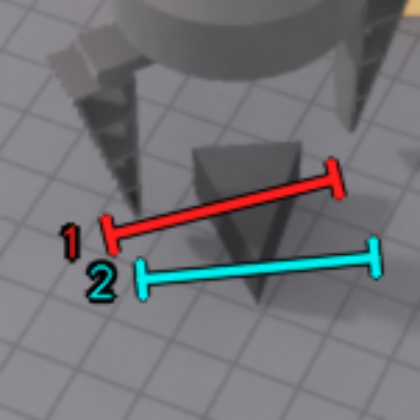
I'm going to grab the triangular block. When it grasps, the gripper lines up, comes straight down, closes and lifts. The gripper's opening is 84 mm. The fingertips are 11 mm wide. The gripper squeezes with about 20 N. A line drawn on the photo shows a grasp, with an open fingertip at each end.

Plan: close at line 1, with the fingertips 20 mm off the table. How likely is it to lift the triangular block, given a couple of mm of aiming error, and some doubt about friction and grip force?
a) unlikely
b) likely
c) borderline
b
